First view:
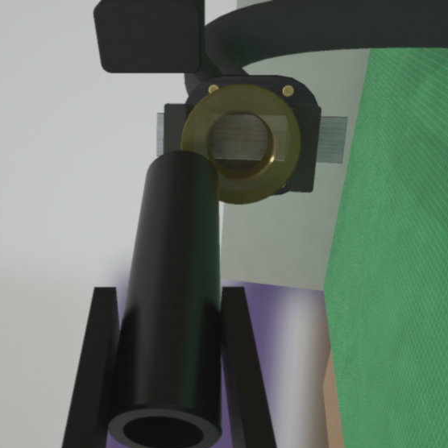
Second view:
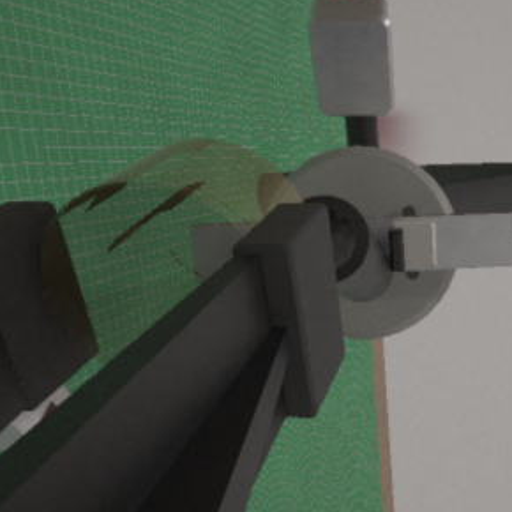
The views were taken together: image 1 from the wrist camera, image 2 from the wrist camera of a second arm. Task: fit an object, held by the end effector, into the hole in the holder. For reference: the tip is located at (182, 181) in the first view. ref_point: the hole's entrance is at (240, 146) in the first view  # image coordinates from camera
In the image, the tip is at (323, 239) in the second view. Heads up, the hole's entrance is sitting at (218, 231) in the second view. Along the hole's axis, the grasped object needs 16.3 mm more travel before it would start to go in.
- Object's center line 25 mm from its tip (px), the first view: (177, 250)
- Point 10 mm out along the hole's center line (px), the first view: (240, 148)
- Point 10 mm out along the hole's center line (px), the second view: (236, 213)
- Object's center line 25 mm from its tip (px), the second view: (342, 254)
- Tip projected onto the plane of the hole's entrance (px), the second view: (306, 271)
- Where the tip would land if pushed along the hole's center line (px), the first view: (187, 173)

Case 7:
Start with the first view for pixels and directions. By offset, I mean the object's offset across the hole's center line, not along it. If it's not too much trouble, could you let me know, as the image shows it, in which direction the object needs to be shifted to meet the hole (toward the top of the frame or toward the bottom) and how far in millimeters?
Toward the top of the frame, 7.9 mm

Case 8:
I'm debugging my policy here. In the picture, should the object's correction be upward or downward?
Upward

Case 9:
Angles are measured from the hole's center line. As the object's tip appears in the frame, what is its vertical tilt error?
Tip tilted up

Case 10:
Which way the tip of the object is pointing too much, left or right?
It points too much to the left.

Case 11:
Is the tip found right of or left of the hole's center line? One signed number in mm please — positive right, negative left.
-14.9
